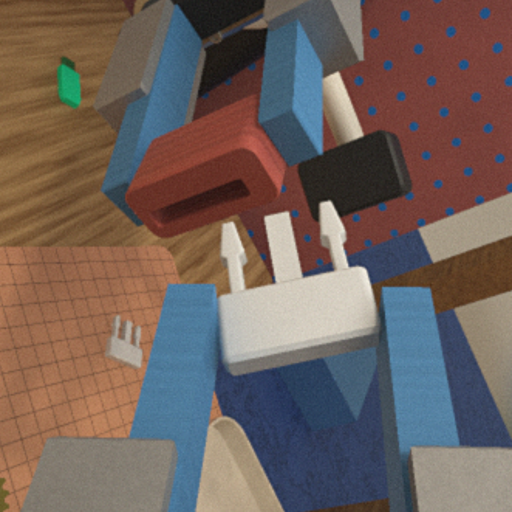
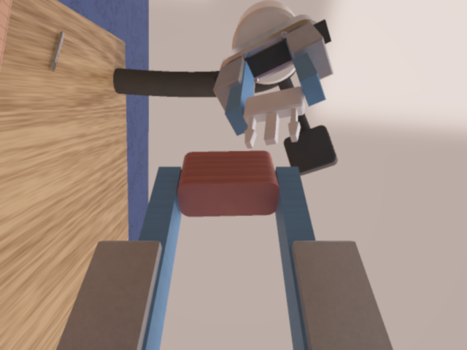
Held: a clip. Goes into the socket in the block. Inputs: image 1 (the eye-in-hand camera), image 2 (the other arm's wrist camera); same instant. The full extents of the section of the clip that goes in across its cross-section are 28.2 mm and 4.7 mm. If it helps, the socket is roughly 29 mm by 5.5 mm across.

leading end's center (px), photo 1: (277, 219)
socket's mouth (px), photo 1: (197, 204)
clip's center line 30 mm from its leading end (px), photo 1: (299, 330)
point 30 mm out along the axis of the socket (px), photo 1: (168, 289)
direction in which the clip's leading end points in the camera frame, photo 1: [-0.16, -0.84, 0.53]
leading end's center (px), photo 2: (270, 142)
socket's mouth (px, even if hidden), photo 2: (223, 163)
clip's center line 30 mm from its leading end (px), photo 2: (274, 102)
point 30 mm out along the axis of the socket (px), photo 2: (223, 131)
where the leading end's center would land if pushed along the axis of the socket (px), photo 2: (273, 155)
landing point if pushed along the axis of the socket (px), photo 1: (284, 187)

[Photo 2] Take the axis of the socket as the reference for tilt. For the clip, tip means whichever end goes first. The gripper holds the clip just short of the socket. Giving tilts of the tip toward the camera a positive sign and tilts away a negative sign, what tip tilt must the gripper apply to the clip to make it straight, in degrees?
+14°

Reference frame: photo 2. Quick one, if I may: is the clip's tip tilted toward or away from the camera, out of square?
Away

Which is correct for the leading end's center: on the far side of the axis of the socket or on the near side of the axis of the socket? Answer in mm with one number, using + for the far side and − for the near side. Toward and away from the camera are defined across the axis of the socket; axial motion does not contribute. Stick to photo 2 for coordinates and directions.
-1

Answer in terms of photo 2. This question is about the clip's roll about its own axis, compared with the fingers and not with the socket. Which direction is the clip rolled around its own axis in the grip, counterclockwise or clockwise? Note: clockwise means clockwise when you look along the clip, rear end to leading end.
counterclockwise

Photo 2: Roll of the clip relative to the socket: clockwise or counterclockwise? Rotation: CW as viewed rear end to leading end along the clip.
clockwise

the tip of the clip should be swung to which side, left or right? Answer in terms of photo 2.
right

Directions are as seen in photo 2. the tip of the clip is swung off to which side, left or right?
left
